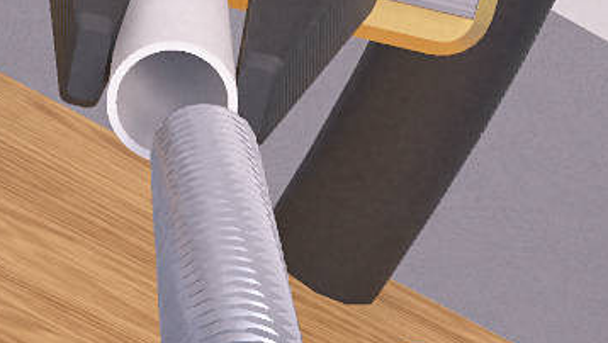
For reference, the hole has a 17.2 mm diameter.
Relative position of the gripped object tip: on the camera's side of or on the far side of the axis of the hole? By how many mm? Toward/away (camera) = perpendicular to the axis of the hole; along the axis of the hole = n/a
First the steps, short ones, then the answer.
Tip at [203, 151], hole at [172, 103]
Gap along the axis ≈ 10.7 mm
Pushed straight in, it lands at [202, 124]
Its miss has a component of 21.5 px away from the camera
Scale that way ≈ 6.11 px/mm
Offset = 21.5 / 6.11 = 3.5 mm
Answer: 3.5 mm to the far side

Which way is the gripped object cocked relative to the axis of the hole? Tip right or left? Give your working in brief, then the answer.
Tip at [203, 151]
50 mm back along its center line: [227, 318]
If it were straight, that would be at [209, 317]
The difference has a component of 18.3 px right
At about 8.69 px/mm, that's 18.3 / 8.69 = 2.1 mm
Its rear end leans asin(2.1 / 50) = 2° that way, so its tip points left
Answer: left
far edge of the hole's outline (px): [173, 155]
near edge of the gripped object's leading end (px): [203, 105]
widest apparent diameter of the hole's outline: 113 px
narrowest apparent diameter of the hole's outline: 105 px
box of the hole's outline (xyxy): [115, 50, 228, 155]
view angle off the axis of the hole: 21°
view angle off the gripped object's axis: 23°
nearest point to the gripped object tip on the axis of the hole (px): [171, 129]
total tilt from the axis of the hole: 2°
